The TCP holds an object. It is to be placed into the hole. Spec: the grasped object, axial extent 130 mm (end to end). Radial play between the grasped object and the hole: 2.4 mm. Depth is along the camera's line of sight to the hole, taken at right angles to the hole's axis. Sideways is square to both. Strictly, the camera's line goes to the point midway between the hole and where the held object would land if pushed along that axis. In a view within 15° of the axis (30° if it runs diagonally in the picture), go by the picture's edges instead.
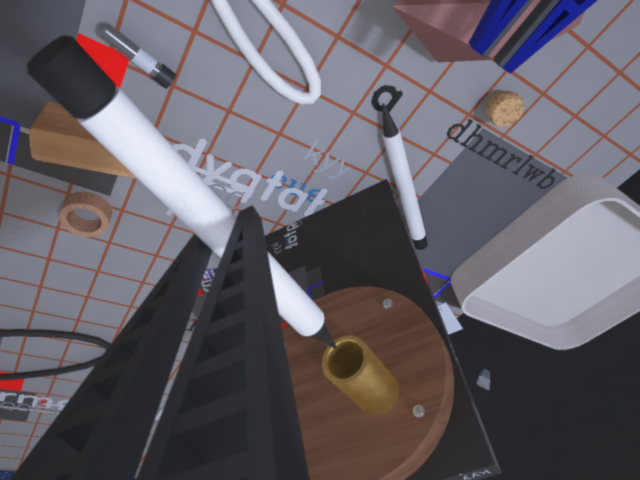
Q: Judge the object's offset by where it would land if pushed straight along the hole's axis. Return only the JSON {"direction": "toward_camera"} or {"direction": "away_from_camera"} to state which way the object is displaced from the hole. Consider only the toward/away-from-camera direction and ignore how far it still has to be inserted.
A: {"direction": "toward_camera"}
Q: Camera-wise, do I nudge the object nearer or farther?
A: farther
